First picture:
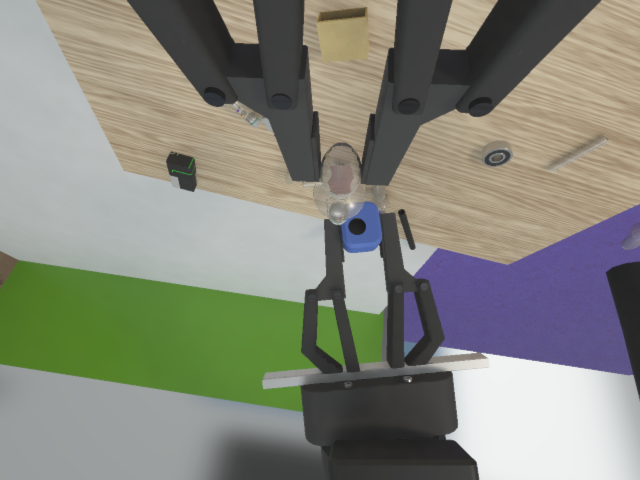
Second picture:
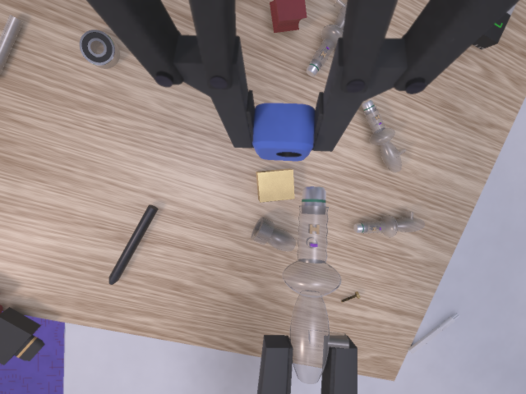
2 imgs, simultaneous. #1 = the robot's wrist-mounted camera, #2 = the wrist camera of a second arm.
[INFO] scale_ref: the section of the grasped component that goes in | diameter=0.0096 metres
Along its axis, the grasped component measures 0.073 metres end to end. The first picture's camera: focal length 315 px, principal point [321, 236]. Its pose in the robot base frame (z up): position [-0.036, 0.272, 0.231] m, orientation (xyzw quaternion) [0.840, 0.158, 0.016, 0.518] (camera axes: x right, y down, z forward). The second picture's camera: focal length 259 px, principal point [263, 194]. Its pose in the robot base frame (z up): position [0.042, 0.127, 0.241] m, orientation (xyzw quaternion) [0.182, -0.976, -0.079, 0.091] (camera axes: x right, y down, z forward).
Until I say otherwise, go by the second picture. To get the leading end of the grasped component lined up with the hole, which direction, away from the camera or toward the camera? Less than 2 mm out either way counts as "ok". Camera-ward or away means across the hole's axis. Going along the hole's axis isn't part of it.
Toward
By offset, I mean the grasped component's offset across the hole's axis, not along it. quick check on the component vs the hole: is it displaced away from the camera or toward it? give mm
away from the camera, 3.7 mm
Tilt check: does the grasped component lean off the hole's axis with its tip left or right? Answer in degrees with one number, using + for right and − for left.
-1
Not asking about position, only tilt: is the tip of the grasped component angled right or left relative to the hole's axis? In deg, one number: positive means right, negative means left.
-1
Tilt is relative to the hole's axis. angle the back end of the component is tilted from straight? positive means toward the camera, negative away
+3°
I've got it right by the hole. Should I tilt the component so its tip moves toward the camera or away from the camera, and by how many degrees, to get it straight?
Tip toward the camera, 3°
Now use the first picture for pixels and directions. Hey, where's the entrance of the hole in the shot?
[357, 226]
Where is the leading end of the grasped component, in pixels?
[338, 216]
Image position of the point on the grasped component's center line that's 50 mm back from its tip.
[340, 181]
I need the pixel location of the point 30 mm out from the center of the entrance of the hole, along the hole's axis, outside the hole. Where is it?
[361, 208]
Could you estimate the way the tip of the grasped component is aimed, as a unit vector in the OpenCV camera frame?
[0.04, 0.21, 0.98]
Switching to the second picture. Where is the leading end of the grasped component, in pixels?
[314, 187]
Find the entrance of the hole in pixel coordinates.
[288, 154]
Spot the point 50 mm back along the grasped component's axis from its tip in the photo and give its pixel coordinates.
[310, 314]
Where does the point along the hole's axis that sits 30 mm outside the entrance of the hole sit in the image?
[284, 229]
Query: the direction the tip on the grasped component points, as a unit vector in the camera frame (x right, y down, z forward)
[0.05, -0.99, 0.09]
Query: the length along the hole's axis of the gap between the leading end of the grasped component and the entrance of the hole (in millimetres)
12.6 mm
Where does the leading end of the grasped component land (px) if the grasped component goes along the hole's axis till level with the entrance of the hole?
[315, 157]
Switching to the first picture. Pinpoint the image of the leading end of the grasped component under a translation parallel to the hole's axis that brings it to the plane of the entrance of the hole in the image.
[337, 223]
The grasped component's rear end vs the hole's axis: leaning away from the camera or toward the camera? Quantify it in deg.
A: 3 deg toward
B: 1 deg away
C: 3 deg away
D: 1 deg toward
A
